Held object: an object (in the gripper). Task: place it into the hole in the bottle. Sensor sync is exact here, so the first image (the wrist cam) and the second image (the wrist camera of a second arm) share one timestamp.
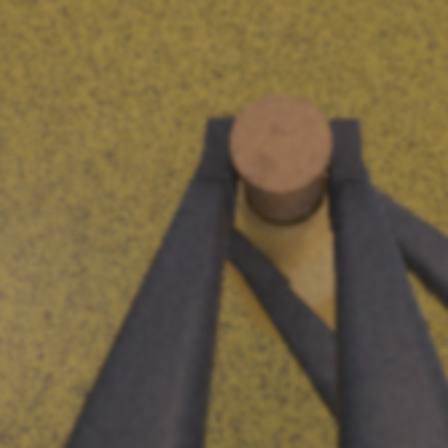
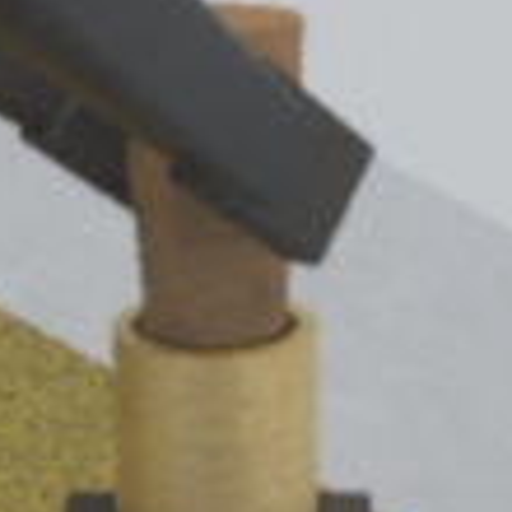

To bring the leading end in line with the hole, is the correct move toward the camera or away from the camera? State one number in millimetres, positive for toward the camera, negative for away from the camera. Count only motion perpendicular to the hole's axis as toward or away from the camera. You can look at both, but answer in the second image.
0.0
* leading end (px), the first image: (285, 184)
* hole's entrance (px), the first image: (285, 185)
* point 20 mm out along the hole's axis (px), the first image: (282, 156)
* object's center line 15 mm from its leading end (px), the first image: (283, 163)
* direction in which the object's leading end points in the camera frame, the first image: [0.00, 0.37, 0.93]
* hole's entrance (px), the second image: (215, 322)
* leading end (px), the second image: (215, 321)
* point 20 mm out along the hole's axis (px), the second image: (213, 113)
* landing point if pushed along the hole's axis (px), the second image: (215, 322)
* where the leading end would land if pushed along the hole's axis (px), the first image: (285, 185)
